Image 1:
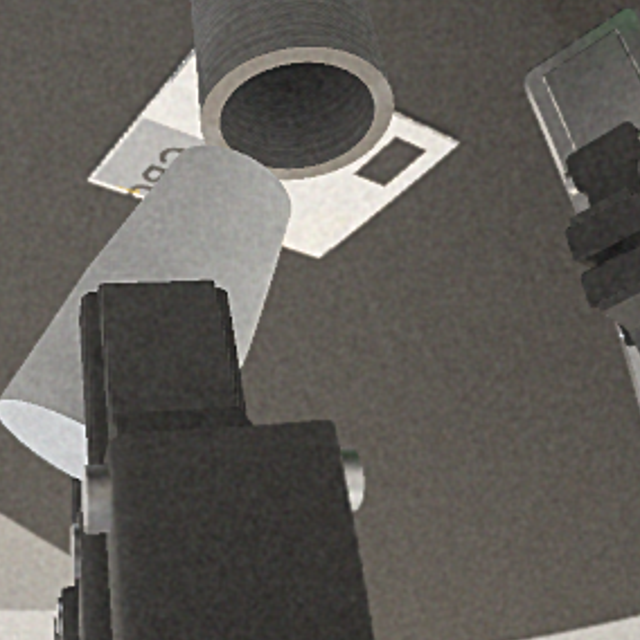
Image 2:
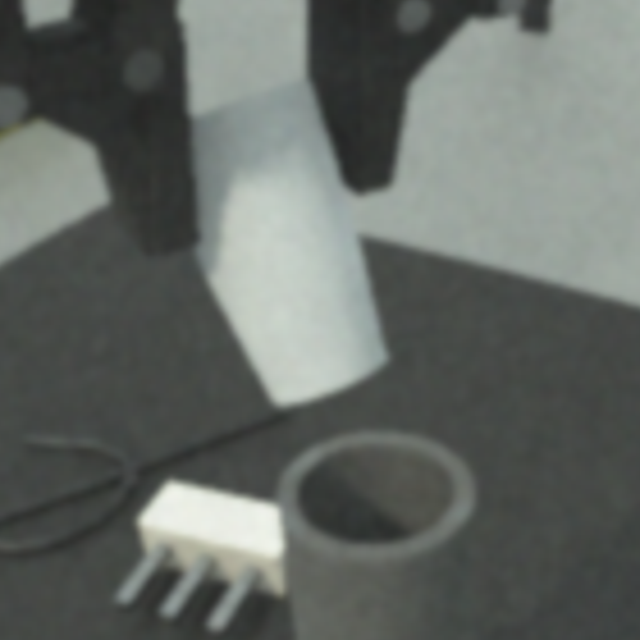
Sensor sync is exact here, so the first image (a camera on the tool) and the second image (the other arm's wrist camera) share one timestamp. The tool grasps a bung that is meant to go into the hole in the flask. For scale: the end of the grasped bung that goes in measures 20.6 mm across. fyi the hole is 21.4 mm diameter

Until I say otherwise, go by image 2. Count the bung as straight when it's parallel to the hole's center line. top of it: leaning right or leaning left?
left
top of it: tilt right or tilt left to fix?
right
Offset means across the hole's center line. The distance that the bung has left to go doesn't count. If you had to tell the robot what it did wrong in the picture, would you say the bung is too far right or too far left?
I'd say it's too far left.
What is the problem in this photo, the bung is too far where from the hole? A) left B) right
A
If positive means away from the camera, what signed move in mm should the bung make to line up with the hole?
-9 mm
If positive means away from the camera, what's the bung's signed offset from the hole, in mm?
+9 mm
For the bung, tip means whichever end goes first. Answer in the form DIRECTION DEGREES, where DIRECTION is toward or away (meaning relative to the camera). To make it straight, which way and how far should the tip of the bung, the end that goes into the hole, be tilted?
away 21
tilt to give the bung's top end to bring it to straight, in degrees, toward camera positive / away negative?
+21°
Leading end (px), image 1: (231, 191)
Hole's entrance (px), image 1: (297, 119)
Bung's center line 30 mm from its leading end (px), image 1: (120, 395)
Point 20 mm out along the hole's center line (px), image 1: (316, 242)
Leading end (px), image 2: (329, 378)
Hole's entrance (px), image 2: (375, 490)
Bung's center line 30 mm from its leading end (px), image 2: (249, 166)
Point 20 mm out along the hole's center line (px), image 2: (368, 365)
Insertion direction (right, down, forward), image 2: [0.00, 0.79, 0.61]
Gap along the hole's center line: 13 mm
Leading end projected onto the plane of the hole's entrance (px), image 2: (335, 454)
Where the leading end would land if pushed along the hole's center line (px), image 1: (224, 114)
